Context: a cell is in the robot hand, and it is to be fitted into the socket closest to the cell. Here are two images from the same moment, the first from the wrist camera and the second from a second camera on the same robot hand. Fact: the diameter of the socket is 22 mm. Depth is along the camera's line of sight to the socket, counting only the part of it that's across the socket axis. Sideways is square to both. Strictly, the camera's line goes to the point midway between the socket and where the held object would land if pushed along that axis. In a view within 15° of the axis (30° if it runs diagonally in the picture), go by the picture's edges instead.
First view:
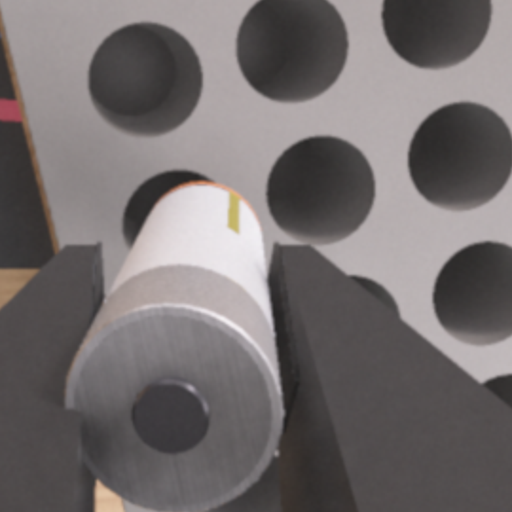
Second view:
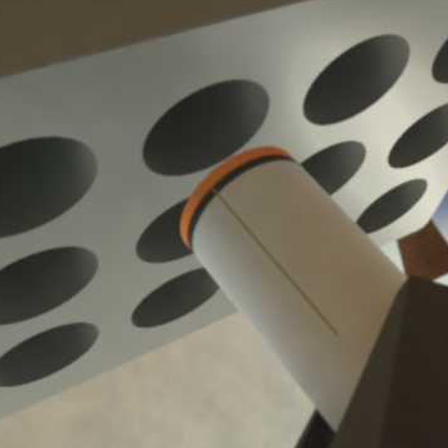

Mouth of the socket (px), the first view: (178,225)
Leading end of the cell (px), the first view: (202,239)
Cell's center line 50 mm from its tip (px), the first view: (184,337)
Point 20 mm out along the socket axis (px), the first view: (192,252)
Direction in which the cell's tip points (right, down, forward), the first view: [0.12, -0.12, 0.99]
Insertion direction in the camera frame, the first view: [-0.07, -0.13, 0.99]
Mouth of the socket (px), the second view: (208,130)
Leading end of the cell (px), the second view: (239,199)
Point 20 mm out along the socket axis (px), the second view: (272,229)
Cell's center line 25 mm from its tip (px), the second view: (337,312)
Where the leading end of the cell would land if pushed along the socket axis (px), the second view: (203,142)
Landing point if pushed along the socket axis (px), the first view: (193,224)
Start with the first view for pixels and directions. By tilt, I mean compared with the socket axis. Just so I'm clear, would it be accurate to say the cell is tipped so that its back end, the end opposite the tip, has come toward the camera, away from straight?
Yes
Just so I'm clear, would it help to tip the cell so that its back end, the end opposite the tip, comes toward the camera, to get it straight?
No
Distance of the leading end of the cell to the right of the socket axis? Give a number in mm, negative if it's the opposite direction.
3
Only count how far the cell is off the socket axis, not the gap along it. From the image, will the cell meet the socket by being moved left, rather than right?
Yes
